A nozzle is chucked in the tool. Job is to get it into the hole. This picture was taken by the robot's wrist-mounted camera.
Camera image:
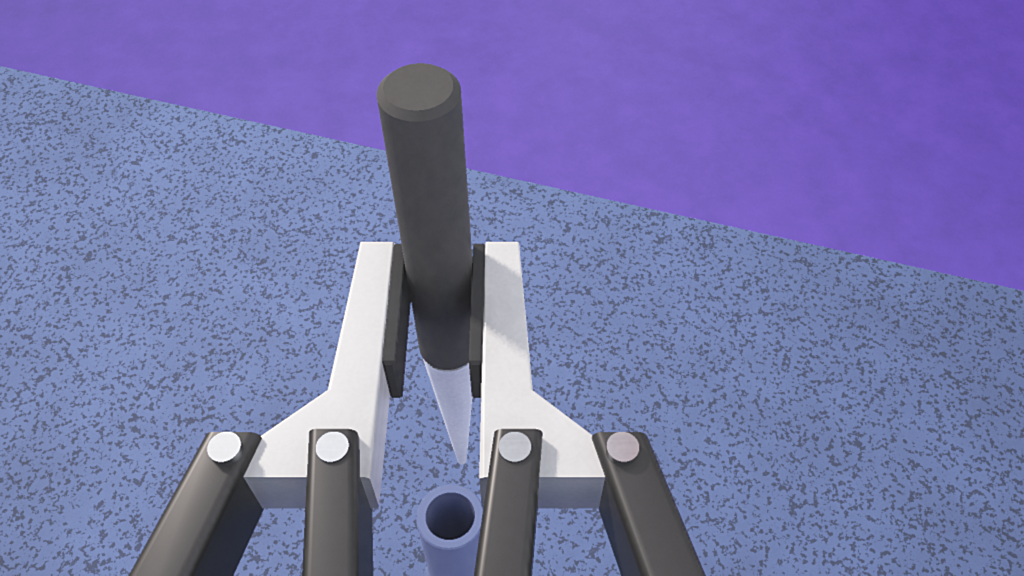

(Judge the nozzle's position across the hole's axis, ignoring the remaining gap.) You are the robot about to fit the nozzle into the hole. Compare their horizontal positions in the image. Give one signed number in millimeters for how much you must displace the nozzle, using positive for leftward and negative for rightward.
+5 mm
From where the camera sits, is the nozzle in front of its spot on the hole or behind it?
behind
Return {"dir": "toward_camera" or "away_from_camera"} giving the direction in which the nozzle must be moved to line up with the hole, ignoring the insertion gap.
{"dir": "toward_camera"}
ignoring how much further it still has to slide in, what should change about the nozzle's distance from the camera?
make it closer
